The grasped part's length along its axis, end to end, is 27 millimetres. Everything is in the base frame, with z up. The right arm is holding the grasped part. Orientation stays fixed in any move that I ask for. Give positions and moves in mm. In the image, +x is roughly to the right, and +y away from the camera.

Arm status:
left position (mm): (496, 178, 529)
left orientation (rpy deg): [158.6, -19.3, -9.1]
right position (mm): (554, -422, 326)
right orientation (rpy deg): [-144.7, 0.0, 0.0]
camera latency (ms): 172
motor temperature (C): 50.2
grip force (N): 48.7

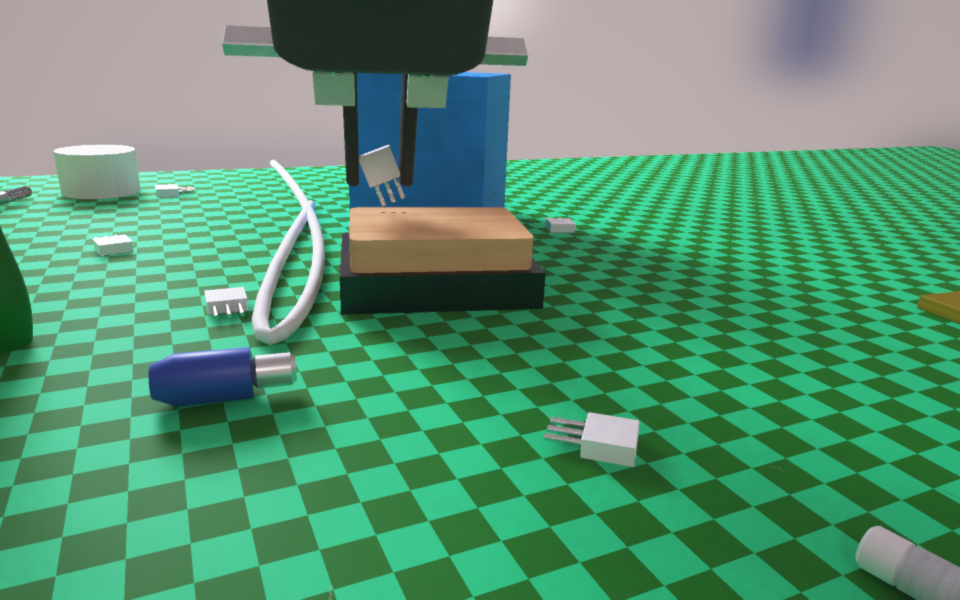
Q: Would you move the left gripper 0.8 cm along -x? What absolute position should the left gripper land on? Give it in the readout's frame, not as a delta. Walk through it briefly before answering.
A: Now at (496, 178, 529)
Move by (-8, 0, 0)
x: 496 - 8 = 488
y: 178 + 0 = 178
z: 529 + 0 = 529
Final answer: (488, 178, 529)
